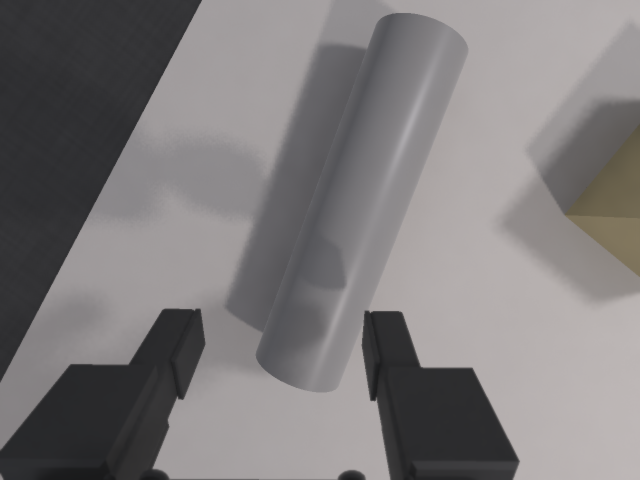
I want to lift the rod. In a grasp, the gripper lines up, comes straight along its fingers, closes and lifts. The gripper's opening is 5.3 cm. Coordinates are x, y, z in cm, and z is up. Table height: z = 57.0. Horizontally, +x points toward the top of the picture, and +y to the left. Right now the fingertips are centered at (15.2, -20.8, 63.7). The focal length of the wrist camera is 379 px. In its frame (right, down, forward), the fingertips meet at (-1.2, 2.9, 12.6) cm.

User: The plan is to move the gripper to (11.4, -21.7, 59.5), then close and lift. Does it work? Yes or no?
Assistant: No

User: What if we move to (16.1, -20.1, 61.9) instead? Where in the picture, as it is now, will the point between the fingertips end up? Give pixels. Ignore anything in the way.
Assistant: (268, 289)

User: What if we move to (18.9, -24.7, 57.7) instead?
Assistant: (373, 211)

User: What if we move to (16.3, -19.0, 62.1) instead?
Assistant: (237, 285)

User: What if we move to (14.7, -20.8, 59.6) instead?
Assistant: (291, 308)

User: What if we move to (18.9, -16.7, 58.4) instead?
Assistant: (204, 213)

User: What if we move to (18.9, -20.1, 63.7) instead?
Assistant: (262, 215)

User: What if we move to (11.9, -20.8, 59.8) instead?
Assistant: (291, 370)

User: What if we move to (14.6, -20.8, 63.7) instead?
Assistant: (283, 344)
